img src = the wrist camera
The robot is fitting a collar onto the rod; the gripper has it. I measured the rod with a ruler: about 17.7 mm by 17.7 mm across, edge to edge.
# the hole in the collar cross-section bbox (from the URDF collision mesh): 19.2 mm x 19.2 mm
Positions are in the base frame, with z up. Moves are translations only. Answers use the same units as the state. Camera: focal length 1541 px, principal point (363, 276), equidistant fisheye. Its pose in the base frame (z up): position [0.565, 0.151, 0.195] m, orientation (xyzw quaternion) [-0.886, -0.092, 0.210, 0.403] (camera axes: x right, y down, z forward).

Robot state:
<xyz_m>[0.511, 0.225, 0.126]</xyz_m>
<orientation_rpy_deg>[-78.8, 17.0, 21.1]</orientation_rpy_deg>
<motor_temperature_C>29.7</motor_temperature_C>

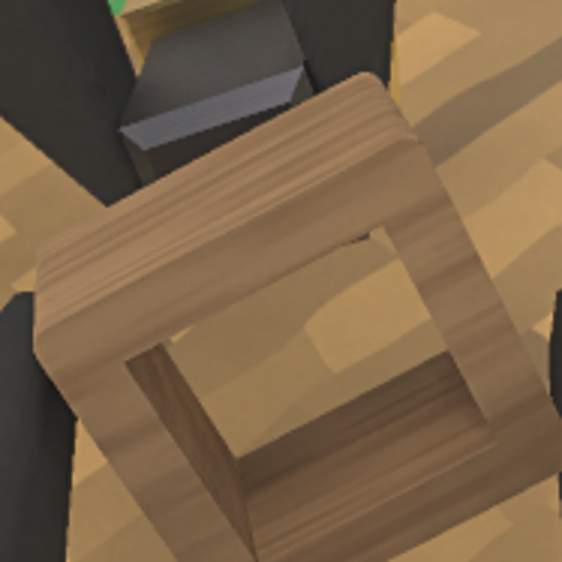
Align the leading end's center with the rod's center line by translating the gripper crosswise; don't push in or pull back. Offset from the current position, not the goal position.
[-0.004, -0.002, 0.001]
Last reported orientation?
[-78.8, 17.0, 21.1]
